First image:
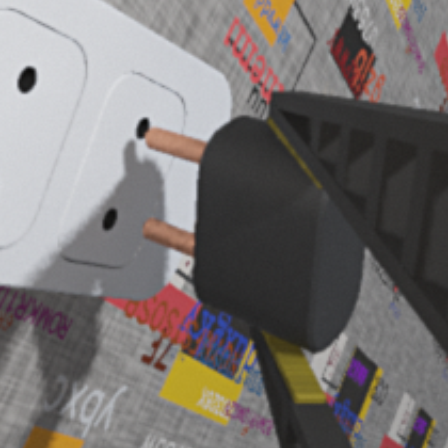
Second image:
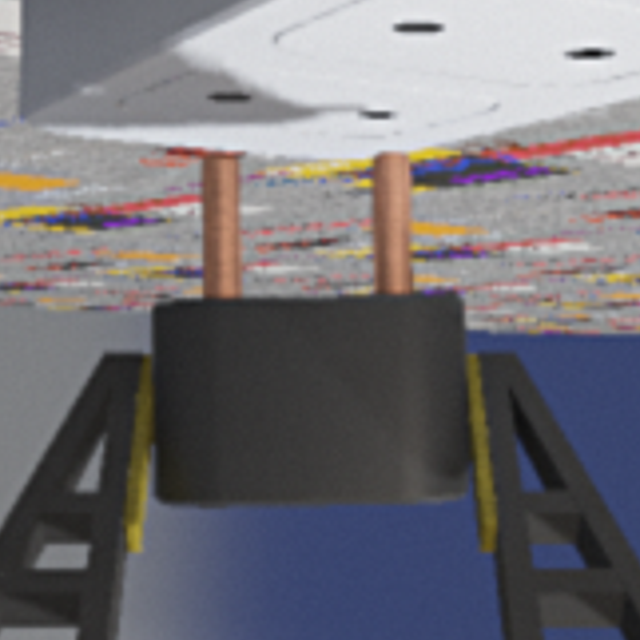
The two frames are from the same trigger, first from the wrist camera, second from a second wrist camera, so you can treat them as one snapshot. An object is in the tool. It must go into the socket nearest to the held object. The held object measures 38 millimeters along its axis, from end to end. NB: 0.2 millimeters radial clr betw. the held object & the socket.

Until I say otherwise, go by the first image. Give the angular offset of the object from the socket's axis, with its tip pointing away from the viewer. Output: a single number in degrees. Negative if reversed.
0
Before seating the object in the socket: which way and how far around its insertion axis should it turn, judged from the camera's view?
clockwise 29°
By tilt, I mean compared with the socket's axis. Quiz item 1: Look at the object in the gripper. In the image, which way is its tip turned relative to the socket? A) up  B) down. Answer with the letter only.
B
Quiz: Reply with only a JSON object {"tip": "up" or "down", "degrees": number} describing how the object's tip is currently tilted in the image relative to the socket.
{"tip": "down", "degrees": 2}
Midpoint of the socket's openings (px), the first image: (126, 173)
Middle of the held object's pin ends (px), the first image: (148, 182)
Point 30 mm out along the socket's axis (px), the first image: (264, 229)
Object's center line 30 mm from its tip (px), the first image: (296, 234)
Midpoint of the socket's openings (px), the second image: (305, 106)
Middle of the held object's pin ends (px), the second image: (305, 154)
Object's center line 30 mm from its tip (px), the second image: (310, 423)
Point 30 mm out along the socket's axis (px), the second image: (301, 374)
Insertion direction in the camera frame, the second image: [0.01, -1.00, 0.05]
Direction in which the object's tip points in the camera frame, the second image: [-0.02, -1.00, 0.03]
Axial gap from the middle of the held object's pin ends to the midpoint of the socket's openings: 5 mm
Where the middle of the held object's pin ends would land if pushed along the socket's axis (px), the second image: (306, 106)
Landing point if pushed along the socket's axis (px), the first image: (126, 173)
